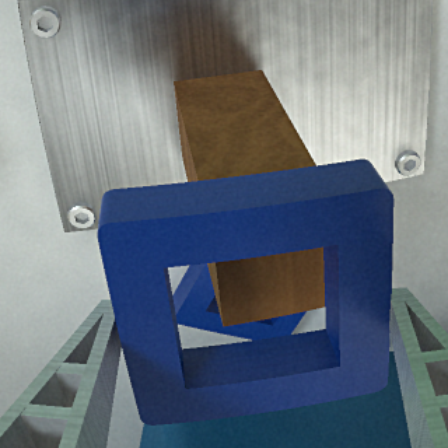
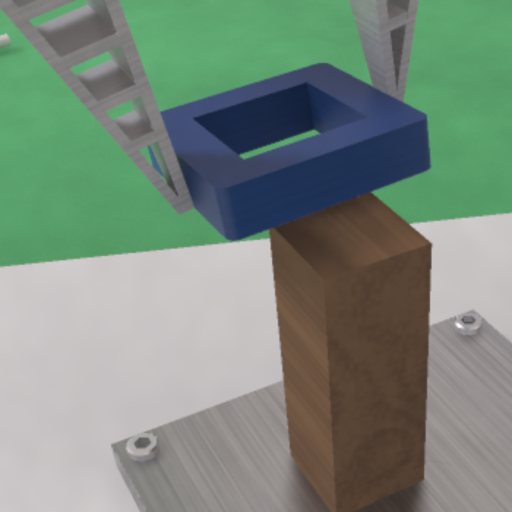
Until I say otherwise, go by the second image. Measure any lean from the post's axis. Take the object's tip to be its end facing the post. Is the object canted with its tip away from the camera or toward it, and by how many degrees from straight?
Tip toward the camera, 3°
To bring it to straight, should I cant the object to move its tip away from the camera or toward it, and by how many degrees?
Tip away from the camera, 3°
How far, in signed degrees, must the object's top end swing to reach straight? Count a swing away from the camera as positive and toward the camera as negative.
-3°
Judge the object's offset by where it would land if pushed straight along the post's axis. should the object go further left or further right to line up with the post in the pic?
further right
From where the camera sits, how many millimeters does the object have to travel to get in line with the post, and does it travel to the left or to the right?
9.7 mm, to the right
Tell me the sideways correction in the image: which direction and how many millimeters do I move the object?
Right, 9.7 mm
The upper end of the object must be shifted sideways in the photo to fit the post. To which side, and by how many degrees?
Right, 6°
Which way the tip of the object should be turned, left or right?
It should be turned to the left.
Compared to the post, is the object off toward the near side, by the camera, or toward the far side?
Toward the far side, 4.2 mm.
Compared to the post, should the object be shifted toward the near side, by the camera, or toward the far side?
Toward the near side, 4.2 mm.
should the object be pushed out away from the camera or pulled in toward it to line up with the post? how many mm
pulled in toward the camera, 4.2 mm
